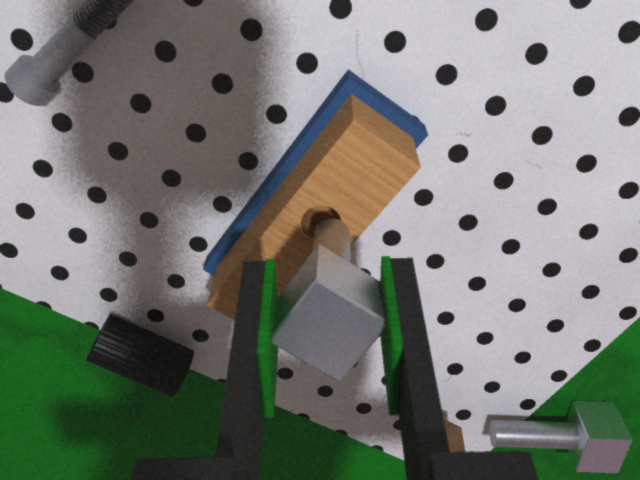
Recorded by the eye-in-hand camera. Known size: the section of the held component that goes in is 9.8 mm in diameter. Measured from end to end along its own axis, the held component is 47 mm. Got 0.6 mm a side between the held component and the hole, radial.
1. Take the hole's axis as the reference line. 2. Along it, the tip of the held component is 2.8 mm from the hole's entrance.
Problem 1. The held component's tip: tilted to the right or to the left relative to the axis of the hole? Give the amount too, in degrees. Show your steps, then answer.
Tip at [331, 235]
30 mm back along its center line: [329, 291]
If it were straight, that would be at [332, 303]
The difference has a component of 2.6 px to the left
At about 4.38 px/mm, that's 2.6 / 4.38 = 0.6 mm
Its rear end leans asin(0.6 / 30) = 1° that way, so its tip points to the right
=> 1 deg right
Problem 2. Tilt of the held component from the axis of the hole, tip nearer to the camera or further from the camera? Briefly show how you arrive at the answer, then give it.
If it were straight, the held component would be seen about 32° from end-on
It's seen about 25° from end-on
Its rear end leans 32 - 25 = 7° nearer to the camera, so its tip points further from the camera
=> further
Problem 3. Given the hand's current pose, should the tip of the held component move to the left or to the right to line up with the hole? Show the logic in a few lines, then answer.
Tip at [331, 235], hole at [321, 223]
Gap along the axis ≈ 2.8 mm
Pushed straight in, it lands at [331, 229]
Its miss has a component of 10.4 px to the right
Scale that way ≈ 3.68 px/mm
Offset = 10.4 / 3.68 = 2.8 mm
=> left
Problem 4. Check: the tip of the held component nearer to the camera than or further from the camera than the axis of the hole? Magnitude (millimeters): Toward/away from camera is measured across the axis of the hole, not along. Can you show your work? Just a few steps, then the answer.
Tip at [331, 235], hole at [321, 223]
Gap along the axis ≈ 2.8 mm
Pushed straight in, it lands at [331, 229]
Its miss has a component of 6.4 px further from the camera
Scale that way ≈ 3.16 px/mm
Offset = 6.4 / 3.16 = 2.0 mm
=> 2.0 mm further
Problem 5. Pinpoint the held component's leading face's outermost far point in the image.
[331, 251]
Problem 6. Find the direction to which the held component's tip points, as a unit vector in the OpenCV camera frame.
[0.03, -0.43, 0.90]
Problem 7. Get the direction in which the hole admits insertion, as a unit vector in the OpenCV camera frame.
[0.01, -0.53, 0.85]
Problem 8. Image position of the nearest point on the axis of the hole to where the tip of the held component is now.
[321, 228]
